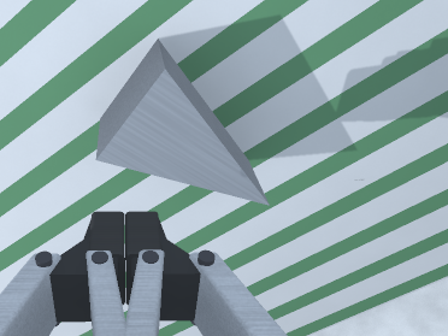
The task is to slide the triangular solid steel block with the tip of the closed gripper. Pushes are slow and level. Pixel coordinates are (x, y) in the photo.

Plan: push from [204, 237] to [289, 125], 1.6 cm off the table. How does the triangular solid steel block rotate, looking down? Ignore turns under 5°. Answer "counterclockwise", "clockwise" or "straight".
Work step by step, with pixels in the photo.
In the photo, it goes mostly up.
The center of mass is at [175, 127].
The push's line passes right of the center of mass.
Pushing up, right of the center of mass, turns it counterclockwise.
Answer: counterclockwise
